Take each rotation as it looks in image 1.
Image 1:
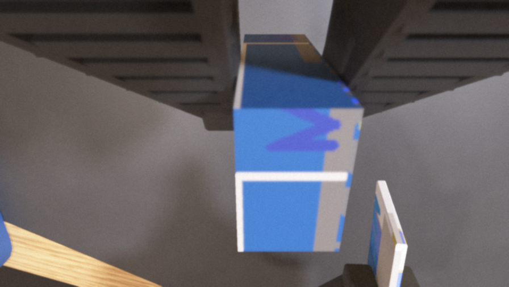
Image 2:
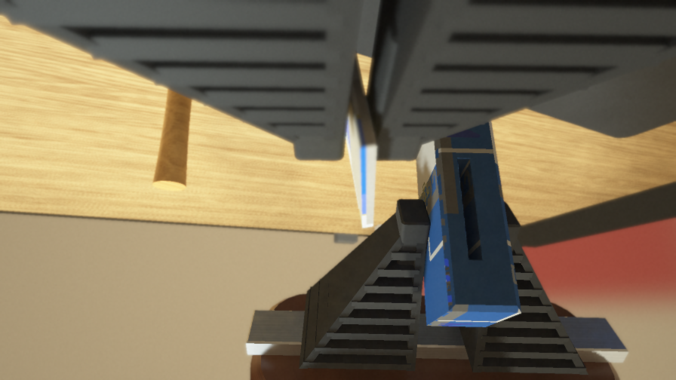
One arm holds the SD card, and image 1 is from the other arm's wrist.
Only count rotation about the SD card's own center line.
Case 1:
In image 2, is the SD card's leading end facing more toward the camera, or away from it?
Away

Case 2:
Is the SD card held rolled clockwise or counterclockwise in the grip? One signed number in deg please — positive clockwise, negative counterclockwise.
8
